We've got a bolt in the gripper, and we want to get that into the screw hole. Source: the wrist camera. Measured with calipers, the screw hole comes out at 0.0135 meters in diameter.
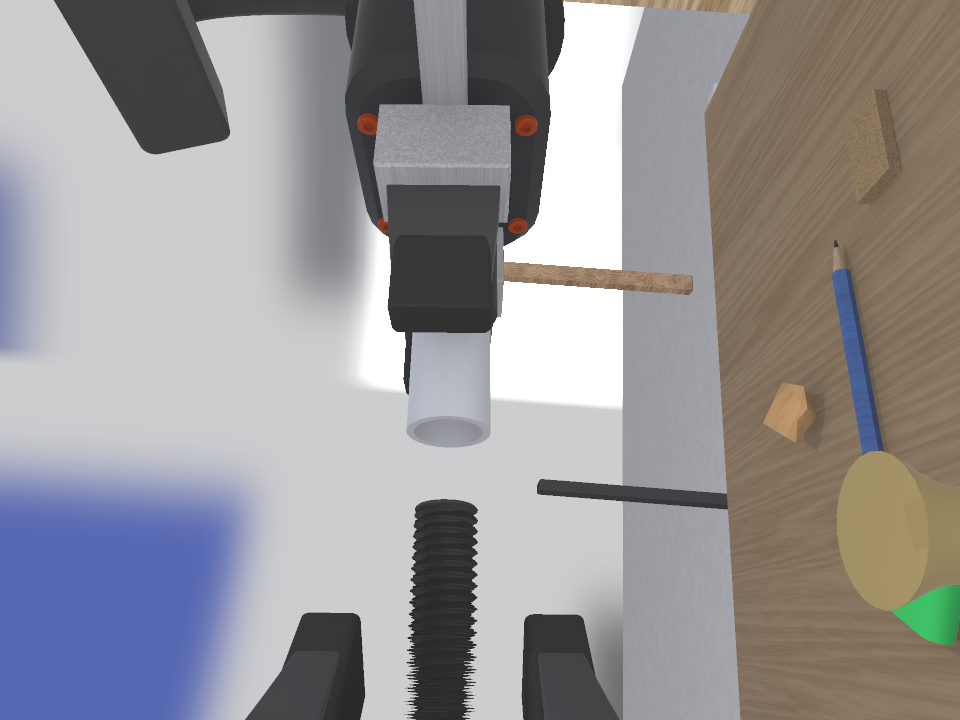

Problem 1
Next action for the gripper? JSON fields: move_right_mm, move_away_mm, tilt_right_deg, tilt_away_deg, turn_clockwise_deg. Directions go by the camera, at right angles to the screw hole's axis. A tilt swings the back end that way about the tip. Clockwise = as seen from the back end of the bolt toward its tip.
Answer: {"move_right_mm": 0.0, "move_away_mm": 0.0, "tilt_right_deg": 0, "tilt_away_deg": 0, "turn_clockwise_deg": 0}
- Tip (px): (446, 507)
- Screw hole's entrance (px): (448, 432)
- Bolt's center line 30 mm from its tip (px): (440, 687)
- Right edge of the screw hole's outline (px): (482, 433)
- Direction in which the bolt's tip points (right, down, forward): [0.01, -0.88, 0.47]
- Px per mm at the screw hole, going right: 5.1
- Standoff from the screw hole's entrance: 15 mm
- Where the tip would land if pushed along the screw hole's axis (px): (448, 432)
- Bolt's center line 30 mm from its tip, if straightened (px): (440, 687)
